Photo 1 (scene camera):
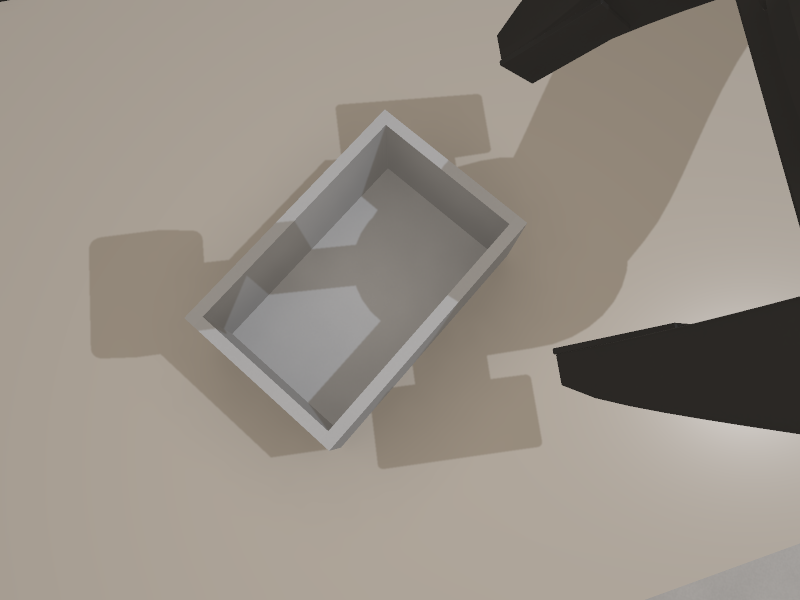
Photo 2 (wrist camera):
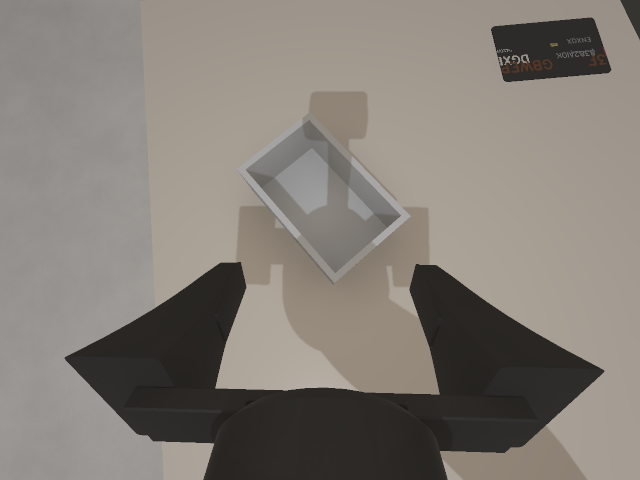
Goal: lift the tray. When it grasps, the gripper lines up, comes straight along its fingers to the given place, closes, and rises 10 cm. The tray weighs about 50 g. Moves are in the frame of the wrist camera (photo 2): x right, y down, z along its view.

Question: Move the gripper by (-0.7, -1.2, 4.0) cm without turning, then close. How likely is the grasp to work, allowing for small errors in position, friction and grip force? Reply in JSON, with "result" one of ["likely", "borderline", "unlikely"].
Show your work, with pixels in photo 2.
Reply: Open fingertips: (251, 247) and (377, 249)
Their height above the table: 2.6 cm
Way in: a finger hits the tray at (380, 241).
Answer: {"result": "unlikely"}

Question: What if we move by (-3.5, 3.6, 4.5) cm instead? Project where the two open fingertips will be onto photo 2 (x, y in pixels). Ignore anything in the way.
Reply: (210, 321) and (332, 324)

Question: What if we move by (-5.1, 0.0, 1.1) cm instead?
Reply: (152, 271) and (304, 274)

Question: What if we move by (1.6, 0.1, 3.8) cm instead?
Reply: (287, 268) and (415, 269)

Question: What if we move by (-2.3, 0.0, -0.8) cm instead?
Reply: (185, 277) and (364, 279)

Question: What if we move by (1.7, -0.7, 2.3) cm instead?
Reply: (286, 256) and (429, 258)

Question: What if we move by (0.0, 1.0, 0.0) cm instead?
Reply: (243, 295) and (412, 297)

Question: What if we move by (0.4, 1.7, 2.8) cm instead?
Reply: (264, 297) and (402, 299)
